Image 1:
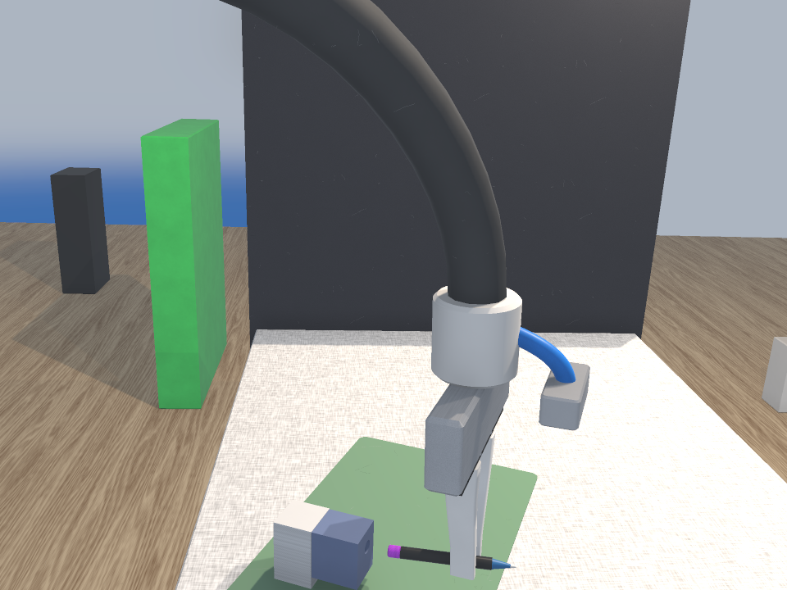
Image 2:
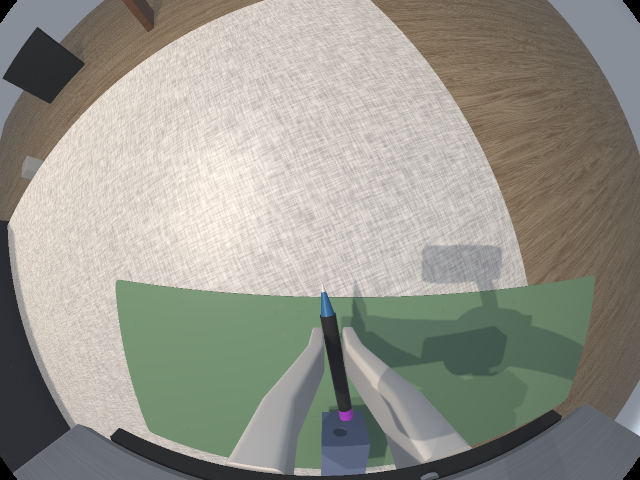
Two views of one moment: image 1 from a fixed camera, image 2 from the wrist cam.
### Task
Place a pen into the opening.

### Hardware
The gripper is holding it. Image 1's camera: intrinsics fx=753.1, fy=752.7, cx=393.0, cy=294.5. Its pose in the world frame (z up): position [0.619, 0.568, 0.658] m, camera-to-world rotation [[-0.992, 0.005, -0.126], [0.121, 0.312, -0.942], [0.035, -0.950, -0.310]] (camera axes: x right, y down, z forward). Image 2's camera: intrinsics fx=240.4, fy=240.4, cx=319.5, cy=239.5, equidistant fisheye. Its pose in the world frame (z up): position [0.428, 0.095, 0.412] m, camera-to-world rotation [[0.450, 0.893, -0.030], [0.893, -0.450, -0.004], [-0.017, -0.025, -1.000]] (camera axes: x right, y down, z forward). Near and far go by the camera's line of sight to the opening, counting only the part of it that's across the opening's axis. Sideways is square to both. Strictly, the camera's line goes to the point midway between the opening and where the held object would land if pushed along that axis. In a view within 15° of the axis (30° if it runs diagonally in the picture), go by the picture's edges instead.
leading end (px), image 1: (388, 550)
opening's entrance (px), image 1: (367, 546)
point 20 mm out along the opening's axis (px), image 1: (389, 552)
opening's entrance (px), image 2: (340, 431)
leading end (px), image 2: (346, 417)
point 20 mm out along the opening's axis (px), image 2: (341, 414)
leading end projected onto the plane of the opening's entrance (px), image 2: (345, 435)
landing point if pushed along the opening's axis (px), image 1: (365, 544)
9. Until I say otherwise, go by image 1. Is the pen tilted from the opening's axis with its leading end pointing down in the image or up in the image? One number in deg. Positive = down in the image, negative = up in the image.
7
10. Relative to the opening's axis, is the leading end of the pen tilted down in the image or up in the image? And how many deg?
down, 7°
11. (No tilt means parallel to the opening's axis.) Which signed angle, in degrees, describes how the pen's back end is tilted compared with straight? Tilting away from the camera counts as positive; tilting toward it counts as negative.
+7°
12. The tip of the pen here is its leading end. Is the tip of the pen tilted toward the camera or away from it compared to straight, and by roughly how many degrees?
Toward the camera, 7°
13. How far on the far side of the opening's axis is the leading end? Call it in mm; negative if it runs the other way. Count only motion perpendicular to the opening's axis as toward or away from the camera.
-5.7
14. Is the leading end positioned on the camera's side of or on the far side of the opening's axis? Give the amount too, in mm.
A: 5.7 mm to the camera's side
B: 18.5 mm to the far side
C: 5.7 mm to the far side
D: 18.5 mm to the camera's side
A
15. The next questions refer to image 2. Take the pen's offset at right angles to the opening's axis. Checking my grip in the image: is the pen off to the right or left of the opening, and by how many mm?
Right, 4.3 mm
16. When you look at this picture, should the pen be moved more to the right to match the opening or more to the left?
left
